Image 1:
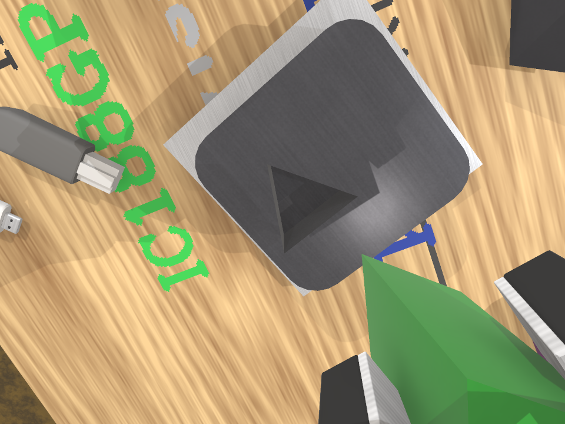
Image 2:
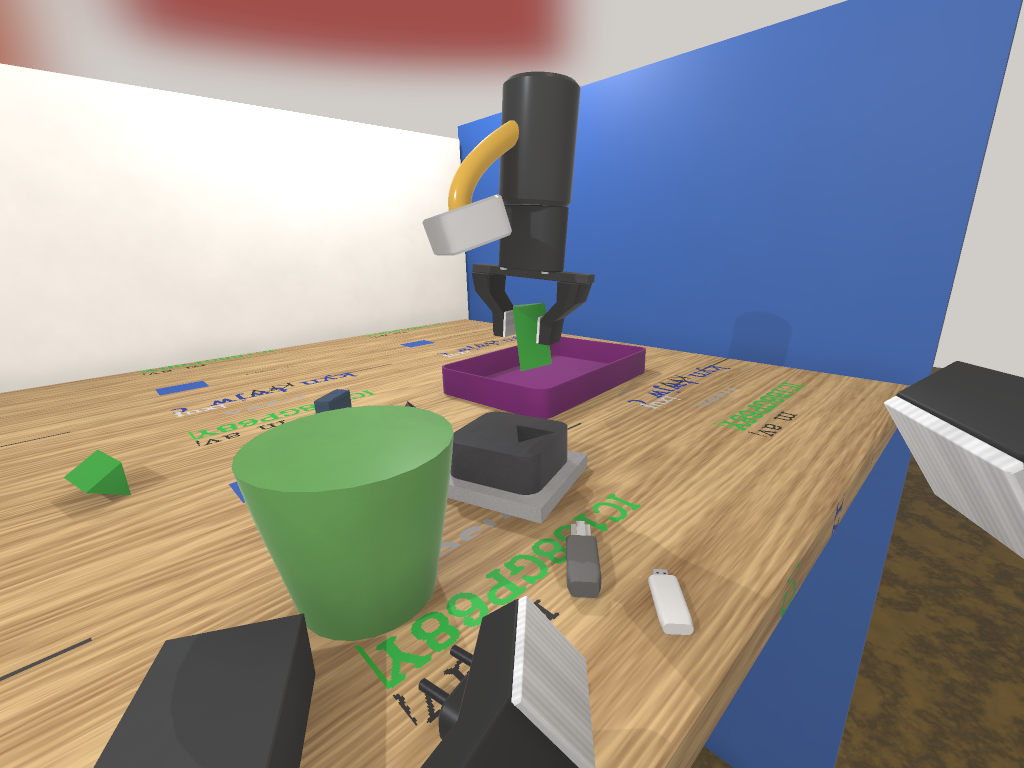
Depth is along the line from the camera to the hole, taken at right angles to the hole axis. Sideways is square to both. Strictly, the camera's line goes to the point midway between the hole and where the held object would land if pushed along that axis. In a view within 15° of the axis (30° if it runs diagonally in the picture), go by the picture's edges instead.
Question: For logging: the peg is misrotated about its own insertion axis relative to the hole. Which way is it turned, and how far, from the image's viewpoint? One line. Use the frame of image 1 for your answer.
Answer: clockwise 3 degrees

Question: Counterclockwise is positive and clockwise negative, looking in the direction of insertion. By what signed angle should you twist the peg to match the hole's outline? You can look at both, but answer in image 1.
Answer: +3°

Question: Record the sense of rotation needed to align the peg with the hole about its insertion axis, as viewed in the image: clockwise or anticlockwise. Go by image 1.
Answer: anticlockwise

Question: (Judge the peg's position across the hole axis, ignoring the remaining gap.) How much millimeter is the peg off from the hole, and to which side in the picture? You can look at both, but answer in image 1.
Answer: 15.5 mm to the right

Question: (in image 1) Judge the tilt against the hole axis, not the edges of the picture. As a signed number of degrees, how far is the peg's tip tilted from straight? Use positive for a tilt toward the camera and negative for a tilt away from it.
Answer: -2°

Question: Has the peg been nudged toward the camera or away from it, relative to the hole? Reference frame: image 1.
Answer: Away from it

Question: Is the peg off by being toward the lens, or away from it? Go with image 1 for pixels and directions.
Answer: Away from the lens, 18.0 mm.

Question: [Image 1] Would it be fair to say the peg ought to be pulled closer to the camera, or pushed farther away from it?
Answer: pulled

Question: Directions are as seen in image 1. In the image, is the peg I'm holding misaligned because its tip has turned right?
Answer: No
